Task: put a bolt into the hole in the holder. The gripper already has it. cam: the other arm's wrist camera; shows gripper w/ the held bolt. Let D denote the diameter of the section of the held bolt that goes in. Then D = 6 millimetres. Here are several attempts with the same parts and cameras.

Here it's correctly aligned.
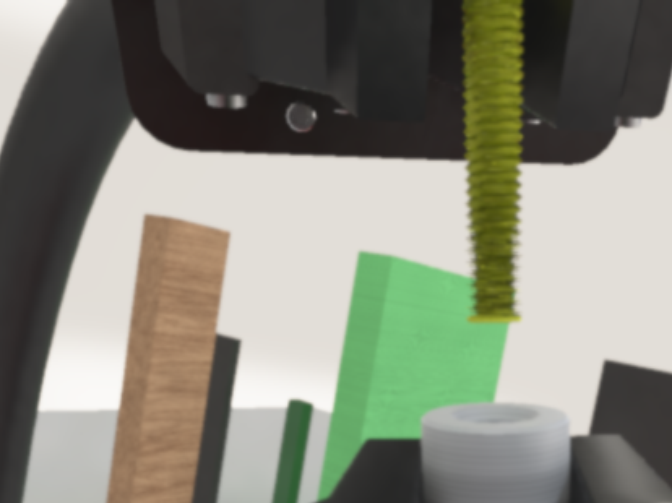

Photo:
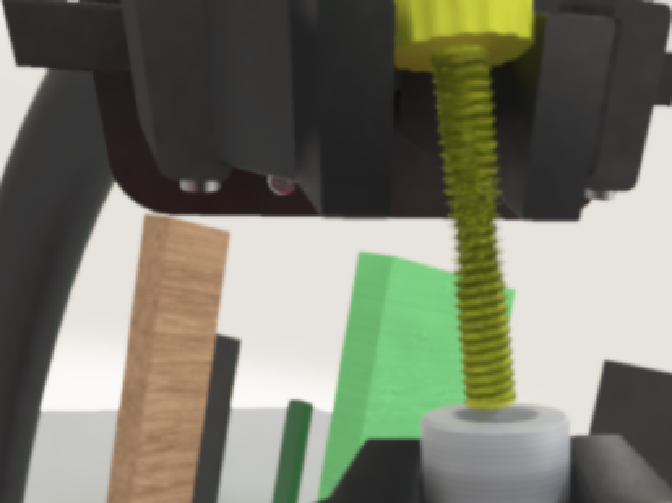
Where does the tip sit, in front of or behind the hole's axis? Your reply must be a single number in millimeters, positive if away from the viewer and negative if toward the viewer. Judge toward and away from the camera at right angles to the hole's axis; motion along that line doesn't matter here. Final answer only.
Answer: 1.8
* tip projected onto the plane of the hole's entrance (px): (490, 411)
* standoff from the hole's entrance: 1.0 mm

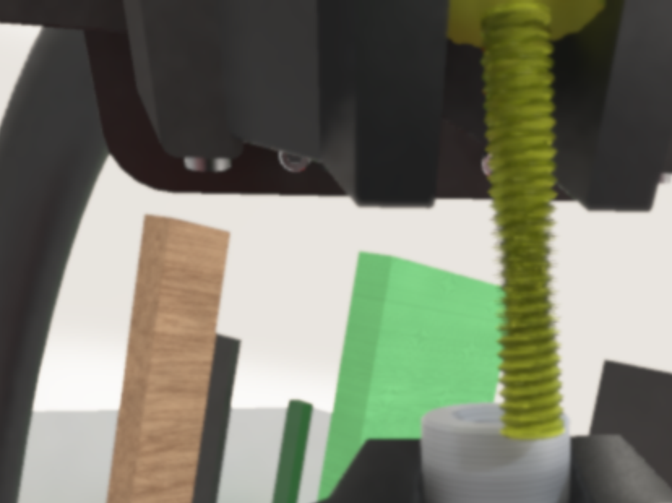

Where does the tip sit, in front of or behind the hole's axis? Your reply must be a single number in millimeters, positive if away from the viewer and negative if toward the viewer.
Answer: -10.7
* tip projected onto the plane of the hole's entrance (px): (532, 436)
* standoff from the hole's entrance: 0.3 mm
